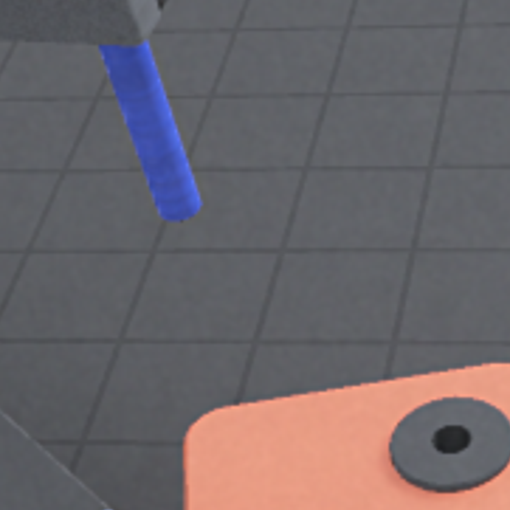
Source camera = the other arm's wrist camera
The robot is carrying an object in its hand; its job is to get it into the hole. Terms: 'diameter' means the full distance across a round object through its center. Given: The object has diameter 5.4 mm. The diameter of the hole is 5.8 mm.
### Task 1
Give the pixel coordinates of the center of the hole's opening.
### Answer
[451, 439]

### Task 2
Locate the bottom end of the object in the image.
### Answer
[180, 209]

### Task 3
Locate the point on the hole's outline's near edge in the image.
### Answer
[455, 453]

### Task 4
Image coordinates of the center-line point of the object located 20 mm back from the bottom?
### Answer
[128, 60]

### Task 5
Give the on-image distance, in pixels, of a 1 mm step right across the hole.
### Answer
7.0

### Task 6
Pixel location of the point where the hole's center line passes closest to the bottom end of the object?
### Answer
[415, 218]

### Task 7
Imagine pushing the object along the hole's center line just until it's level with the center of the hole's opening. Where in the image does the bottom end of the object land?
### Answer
[250, 426]

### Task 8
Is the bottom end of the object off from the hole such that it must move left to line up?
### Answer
no

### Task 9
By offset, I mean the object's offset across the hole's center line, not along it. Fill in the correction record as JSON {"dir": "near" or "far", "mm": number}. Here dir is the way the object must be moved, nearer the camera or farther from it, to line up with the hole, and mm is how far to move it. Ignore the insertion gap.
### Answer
{"dir": "near", "mm": 12}

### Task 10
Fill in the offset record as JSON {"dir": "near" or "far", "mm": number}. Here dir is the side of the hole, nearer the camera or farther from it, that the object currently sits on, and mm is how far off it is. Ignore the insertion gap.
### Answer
{"dir": "far", "mm": 12}
